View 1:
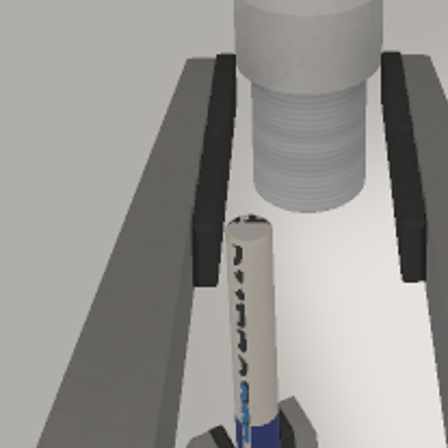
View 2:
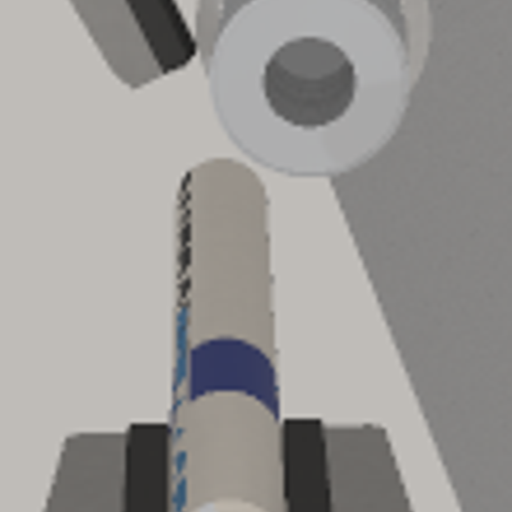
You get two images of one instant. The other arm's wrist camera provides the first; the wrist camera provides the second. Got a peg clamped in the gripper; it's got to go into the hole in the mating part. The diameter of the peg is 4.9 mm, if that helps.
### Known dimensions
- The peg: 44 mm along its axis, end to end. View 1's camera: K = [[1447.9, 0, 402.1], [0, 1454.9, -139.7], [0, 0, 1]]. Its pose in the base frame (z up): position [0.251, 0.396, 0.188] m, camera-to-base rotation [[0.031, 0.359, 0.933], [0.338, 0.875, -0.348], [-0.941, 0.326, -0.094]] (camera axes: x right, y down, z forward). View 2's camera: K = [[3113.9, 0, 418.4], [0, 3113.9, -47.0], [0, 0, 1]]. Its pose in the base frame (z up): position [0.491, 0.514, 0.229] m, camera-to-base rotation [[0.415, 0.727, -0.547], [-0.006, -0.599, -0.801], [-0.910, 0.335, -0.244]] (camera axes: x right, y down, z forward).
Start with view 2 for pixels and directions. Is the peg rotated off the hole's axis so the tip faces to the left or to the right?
left
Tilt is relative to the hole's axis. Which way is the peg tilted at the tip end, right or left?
Left
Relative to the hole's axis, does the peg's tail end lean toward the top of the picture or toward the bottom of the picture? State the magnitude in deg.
down, 4°
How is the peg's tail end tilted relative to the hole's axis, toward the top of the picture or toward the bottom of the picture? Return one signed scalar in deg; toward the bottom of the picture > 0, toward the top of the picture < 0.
4
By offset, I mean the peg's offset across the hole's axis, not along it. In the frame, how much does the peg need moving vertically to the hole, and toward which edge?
4.8 mm, toward the top edge
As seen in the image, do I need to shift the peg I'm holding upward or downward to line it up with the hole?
upward
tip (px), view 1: (248, 227)
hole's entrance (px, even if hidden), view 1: (309, 181)
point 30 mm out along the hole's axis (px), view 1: (310, 415)
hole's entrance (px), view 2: (309, 82)
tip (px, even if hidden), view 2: (221, 198)
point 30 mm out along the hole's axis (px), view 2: (300, 230)
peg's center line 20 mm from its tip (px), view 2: (223, 338)
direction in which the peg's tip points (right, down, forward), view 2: [-0.07, -0.26, 0.96]
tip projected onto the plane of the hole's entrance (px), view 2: (226, 165)
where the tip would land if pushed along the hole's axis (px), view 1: (247, 170)
